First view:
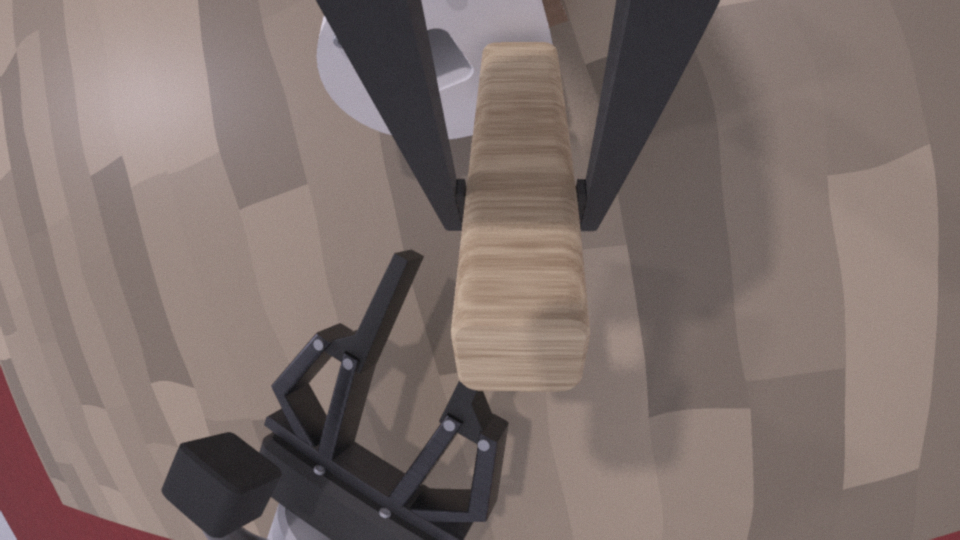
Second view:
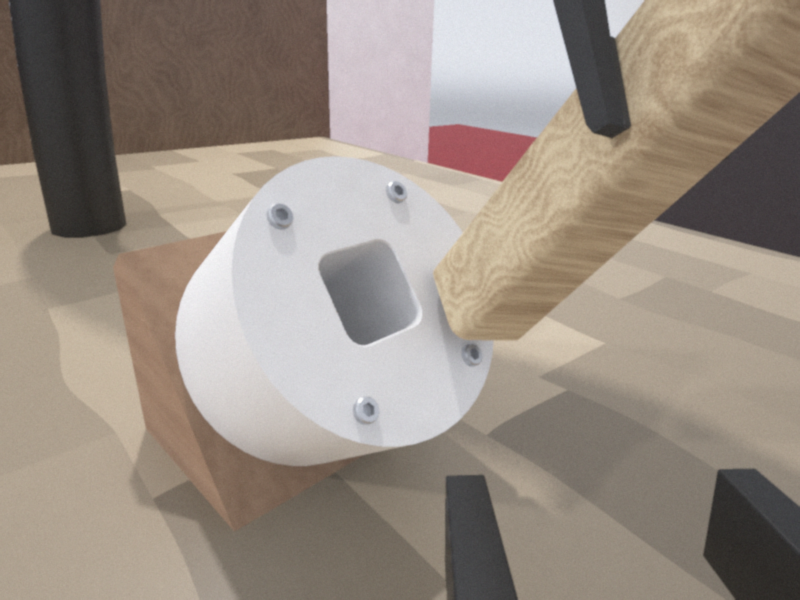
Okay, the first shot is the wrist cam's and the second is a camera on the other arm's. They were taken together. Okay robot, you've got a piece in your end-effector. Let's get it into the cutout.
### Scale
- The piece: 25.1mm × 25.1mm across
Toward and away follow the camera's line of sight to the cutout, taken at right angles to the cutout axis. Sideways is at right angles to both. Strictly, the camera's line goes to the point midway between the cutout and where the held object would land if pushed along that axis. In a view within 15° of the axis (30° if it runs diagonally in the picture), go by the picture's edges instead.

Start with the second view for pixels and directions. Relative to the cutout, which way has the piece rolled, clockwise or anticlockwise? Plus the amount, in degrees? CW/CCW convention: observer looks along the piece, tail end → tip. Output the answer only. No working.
clockwise, 22°
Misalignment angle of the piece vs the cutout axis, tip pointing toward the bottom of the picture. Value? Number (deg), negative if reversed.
16
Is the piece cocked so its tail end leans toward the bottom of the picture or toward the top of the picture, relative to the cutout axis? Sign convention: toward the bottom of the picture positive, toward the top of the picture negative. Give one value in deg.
-16
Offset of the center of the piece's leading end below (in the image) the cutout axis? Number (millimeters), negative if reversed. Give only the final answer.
17.2
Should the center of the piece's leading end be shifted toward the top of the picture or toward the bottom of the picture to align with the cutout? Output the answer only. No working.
up
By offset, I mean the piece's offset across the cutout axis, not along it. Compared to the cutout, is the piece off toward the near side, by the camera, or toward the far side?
Toward the far side, 26.6 mm.
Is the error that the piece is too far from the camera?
Yes
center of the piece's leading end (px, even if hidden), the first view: (520, 73)
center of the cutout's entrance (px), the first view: (426, 64)
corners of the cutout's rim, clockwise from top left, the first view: (375, 55), (442, 24), (476, 74), (413, 100)
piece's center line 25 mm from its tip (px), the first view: (520, 111)
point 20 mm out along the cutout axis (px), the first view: (427, 105)
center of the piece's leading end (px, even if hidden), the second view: (476, 304)
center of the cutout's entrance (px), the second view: (372, 290)
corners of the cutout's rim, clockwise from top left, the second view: (313, 257), (388, 237), (425, 319), (355, 350)
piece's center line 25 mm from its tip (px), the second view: (526, 250)
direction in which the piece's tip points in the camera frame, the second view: [-0.42, 0.56, 0.72]
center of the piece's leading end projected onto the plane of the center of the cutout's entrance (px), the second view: (463, 310)
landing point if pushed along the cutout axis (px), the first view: (518, 63)
